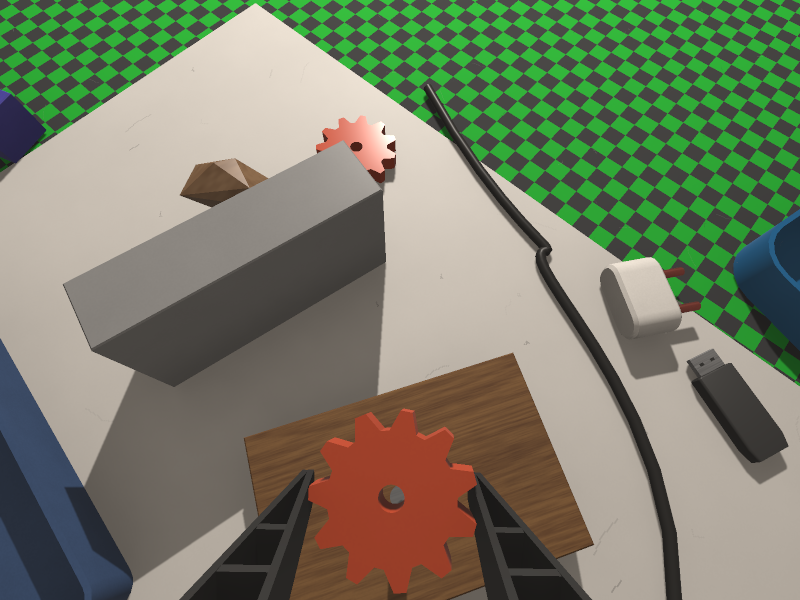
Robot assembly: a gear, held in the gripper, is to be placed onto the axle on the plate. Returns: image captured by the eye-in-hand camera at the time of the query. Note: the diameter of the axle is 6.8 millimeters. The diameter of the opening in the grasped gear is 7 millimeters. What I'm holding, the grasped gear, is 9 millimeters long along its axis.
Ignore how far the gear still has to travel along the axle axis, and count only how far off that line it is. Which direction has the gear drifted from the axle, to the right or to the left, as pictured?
It has drifted to the left.
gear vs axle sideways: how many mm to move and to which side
1.8 mm, right
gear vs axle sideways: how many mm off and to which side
1.8 mm, left
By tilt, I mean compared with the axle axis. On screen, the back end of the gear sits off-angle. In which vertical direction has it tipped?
Down
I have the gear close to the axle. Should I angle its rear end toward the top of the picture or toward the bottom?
Top
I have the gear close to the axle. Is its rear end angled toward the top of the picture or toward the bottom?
Bottom
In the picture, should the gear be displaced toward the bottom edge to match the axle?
Yes
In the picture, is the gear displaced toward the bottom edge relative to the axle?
No
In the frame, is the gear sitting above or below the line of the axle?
Above
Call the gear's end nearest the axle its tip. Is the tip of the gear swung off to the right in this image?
Yes.
